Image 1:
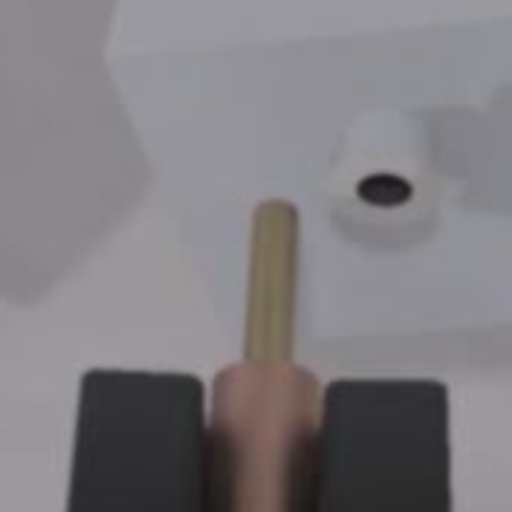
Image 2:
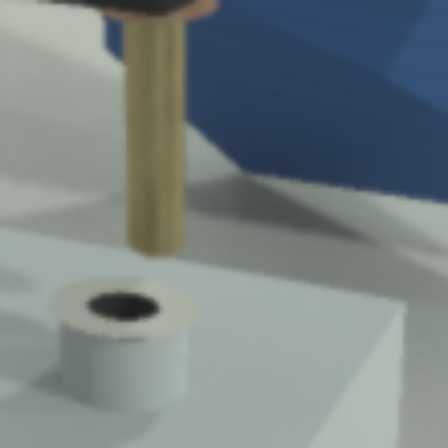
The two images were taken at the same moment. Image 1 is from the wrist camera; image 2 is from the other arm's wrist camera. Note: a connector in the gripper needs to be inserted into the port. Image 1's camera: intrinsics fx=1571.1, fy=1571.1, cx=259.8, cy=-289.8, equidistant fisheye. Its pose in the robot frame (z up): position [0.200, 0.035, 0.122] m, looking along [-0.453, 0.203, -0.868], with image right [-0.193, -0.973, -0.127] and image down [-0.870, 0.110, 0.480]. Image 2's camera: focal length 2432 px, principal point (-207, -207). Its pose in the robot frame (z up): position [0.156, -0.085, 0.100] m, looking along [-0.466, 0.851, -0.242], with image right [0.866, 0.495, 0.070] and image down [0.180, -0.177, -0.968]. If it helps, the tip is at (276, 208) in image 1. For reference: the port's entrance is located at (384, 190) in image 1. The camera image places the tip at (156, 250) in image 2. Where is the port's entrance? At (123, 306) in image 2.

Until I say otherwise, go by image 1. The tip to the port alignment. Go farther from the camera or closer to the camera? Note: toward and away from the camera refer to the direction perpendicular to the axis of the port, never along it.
closer

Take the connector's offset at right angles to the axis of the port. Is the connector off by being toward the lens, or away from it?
Away from the lens, 3.6 mm.

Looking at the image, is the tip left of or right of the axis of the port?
left

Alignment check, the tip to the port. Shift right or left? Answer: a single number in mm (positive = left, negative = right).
-8.8

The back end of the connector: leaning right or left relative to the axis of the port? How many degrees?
3 degrees right

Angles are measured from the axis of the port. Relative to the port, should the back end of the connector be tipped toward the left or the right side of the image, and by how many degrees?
Toward the left side, 3 degrees
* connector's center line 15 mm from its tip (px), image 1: (268, 356)
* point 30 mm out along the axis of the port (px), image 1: (360, 509)
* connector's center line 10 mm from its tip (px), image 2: (154, 113)
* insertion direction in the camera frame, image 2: [0.01, 0.98, 0.20]
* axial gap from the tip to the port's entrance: 0.2 mm
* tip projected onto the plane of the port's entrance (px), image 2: (156, 253)
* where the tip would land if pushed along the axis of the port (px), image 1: (276, 206)
